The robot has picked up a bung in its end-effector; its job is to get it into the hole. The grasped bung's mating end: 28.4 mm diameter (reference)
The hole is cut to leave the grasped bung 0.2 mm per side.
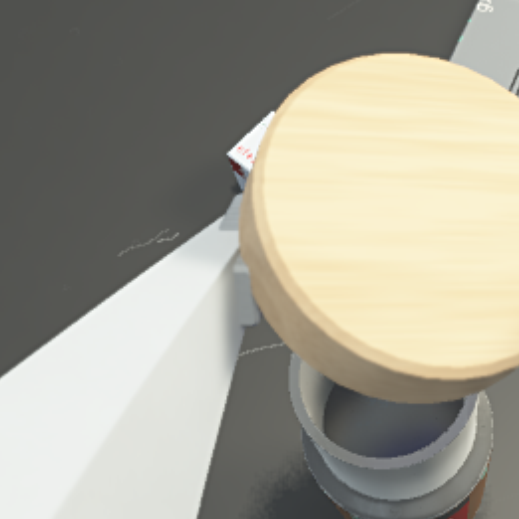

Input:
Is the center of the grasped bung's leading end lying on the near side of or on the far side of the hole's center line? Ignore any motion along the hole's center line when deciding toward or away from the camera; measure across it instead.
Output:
far side
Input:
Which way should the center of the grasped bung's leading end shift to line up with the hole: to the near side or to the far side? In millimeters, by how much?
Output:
near side, 1 mm
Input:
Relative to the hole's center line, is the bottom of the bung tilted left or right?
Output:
left
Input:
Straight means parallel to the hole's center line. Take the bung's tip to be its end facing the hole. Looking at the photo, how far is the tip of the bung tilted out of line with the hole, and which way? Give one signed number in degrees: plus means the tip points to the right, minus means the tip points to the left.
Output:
-20.0°
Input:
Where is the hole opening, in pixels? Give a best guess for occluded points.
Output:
[383, 374]
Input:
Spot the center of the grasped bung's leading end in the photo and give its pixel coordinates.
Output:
[358, 303]
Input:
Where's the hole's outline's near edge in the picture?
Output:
[404, 455]
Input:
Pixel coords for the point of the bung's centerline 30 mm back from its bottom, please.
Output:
[430, 206]
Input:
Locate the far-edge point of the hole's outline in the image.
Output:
[364, 298]
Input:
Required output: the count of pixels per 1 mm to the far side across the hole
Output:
5.7
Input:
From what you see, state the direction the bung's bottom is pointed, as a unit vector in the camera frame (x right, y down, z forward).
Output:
[-0.35, 0.43, 0.83]
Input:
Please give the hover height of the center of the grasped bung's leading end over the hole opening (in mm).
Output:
30 mm
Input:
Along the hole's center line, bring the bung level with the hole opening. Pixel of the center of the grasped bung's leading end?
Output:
[375, 368]
